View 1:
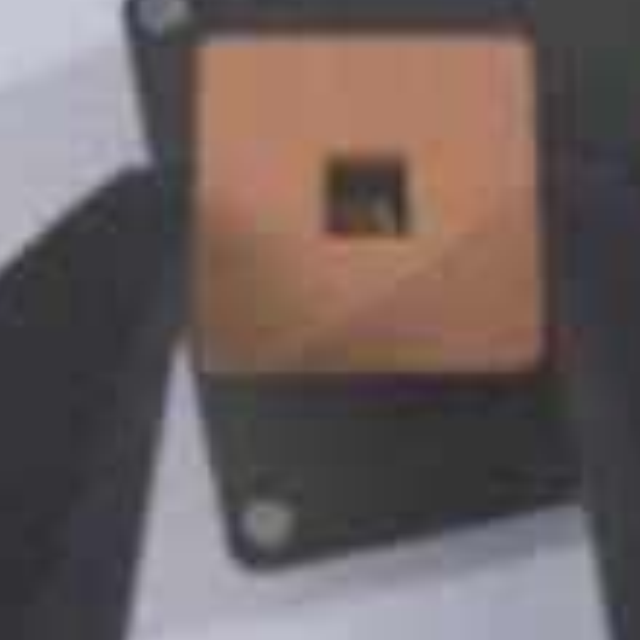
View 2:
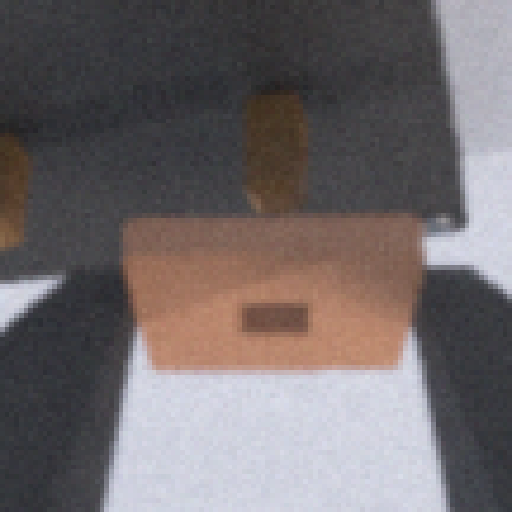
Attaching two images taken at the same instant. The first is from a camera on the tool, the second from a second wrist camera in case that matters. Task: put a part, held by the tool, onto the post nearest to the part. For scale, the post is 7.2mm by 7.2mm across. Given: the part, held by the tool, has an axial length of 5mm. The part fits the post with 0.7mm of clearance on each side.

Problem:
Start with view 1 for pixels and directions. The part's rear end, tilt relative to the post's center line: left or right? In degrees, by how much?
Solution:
0 deg

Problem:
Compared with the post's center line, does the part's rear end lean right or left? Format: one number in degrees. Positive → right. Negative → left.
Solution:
0

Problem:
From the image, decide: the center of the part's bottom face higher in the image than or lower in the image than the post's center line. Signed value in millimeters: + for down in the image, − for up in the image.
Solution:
0.9

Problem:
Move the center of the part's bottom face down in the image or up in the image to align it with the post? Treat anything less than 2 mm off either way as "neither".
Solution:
neither

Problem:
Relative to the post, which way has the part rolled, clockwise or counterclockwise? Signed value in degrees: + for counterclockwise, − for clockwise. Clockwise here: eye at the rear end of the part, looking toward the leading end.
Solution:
-13

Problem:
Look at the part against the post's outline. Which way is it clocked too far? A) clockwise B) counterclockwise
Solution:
A
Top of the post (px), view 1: (363, 230)
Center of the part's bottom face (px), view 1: (366, 208)
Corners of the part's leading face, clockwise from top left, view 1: (206, 56), (525, 54), (536, 371), (197, 372)
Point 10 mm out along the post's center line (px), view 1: (362, 205)
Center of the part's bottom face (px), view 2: (274, 283)
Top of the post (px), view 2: (276, 204)
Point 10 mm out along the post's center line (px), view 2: (277, 272)
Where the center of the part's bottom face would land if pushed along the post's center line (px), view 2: (273, 201)
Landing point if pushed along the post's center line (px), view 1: (366, 238)

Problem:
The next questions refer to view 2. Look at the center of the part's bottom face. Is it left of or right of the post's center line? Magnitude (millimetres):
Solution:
0.4 mm left
